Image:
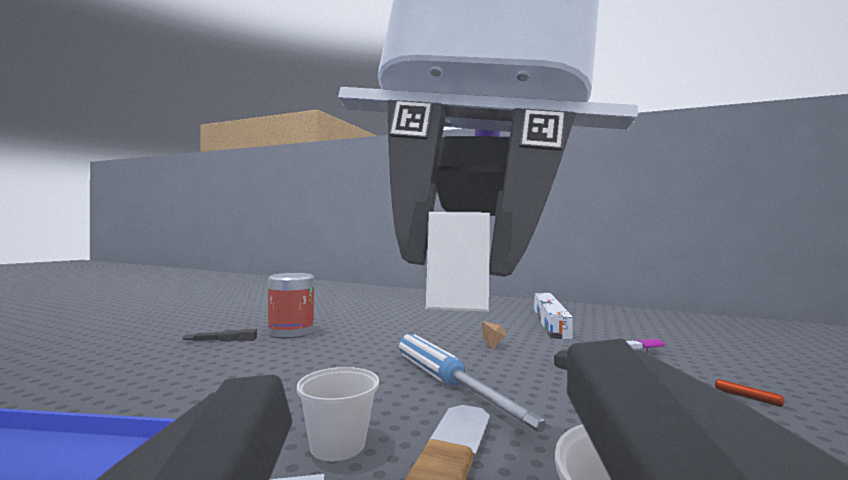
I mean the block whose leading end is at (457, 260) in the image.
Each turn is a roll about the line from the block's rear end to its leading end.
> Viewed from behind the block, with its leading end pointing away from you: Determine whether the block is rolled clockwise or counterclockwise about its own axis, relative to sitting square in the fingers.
Clockwise
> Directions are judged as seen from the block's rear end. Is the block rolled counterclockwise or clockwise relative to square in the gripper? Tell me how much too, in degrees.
Clockwise, 7 degrees
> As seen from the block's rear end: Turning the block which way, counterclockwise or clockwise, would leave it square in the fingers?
Counterclockwise
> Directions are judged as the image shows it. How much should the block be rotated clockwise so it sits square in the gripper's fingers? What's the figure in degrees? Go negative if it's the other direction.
+7
